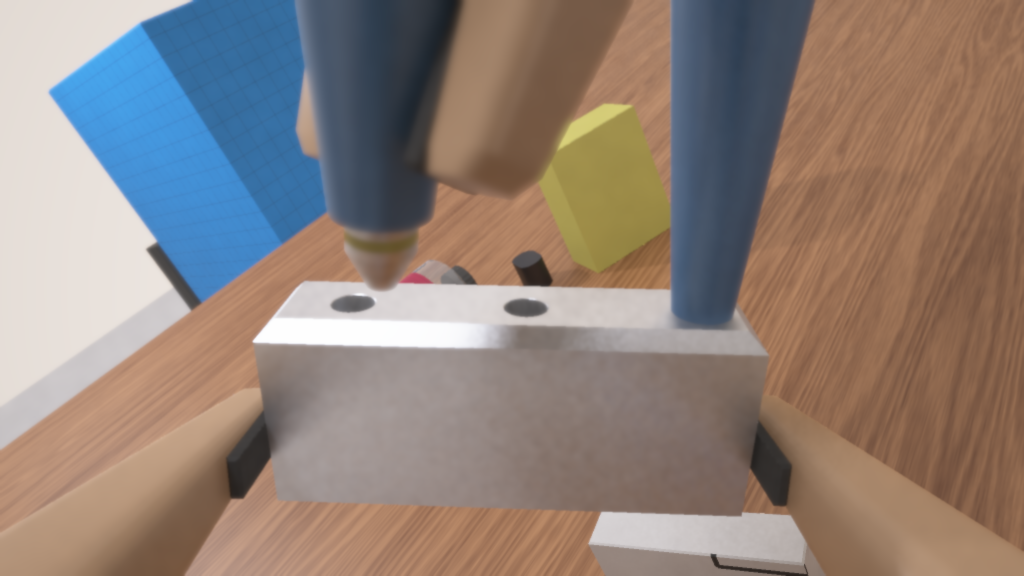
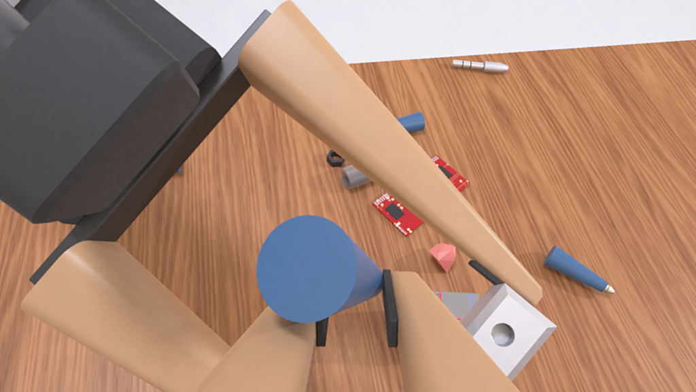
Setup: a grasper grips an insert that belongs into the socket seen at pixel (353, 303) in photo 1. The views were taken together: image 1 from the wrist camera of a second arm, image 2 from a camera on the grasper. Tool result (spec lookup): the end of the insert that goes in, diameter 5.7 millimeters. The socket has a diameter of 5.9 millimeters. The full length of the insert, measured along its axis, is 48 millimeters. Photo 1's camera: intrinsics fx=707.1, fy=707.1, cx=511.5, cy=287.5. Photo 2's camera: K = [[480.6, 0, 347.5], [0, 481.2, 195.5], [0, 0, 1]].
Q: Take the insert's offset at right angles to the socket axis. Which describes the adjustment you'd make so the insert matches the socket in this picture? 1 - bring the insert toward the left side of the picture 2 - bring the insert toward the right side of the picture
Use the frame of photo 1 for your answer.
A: 1
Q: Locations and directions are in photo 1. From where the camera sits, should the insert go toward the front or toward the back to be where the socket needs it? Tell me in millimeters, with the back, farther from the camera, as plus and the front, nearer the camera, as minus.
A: +35.1 mm
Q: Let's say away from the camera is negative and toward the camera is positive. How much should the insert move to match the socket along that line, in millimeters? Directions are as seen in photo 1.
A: -35.1 mm
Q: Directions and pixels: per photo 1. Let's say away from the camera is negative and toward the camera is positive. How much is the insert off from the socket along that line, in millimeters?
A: +35.1 mm
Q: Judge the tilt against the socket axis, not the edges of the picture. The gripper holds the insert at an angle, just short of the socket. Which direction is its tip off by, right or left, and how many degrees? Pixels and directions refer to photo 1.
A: Left, 3 degrees
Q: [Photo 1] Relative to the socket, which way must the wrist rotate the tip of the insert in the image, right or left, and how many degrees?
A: Right, 3 degrees
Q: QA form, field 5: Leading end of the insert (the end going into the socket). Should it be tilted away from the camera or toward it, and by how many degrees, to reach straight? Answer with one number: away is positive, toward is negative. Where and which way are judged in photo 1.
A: -7°
